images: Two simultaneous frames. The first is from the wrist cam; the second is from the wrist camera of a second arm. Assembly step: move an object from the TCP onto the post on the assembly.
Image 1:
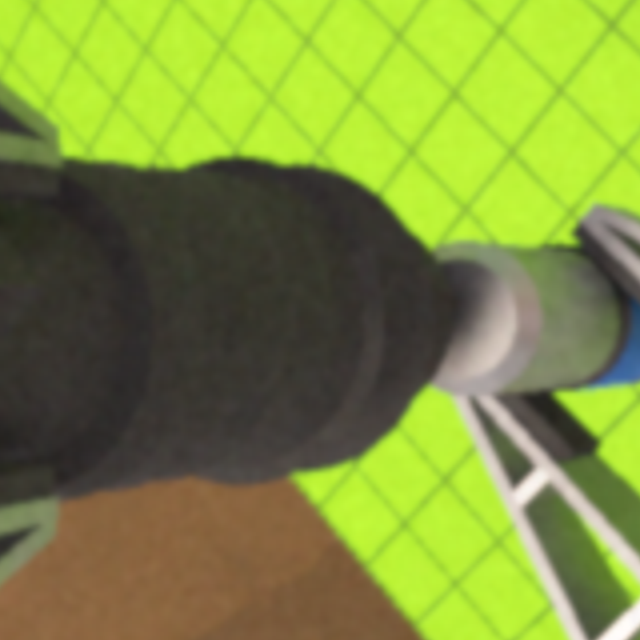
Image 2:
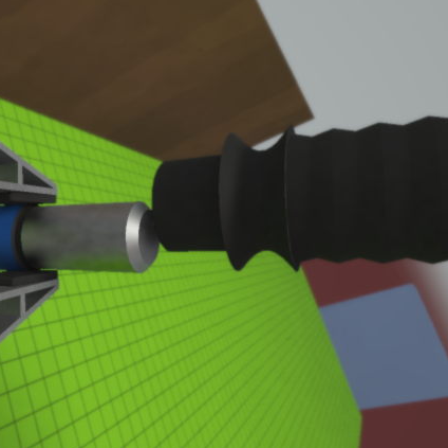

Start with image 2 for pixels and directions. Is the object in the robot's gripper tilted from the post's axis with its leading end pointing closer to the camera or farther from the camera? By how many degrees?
0 deg
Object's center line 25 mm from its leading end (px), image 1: (247, 319)
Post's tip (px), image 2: (149, 237)
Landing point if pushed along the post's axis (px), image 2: (161, 206)

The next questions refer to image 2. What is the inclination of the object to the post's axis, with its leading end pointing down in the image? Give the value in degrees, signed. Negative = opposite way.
1
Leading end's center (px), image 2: (168, 206)
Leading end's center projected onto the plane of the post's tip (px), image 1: (365, 315)
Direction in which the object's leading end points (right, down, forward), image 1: [0.52, 0.02, 0.85]
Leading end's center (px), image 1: (358, 315)

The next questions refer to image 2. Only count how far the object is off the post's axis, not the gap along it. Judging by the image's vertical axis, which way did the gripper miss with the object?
Up

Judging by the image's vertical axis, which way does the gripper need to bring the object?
Down

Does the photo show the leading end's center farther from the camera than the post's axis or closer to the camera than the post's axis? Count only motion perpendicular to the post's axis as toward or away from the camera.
Farther

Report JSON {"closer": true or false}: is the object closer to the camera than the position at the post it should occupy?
{"closer": false}
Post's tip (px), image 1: (458, 318)
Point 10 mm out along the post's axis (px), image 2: (192, 237)
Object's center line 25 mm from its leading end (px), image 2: (279, 199)

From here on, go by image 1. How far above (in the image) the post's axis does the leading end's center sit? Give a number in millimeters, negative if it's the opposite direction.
0.4

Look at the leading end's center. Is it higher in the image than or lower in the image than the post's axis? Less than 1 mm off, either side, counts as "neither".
neither
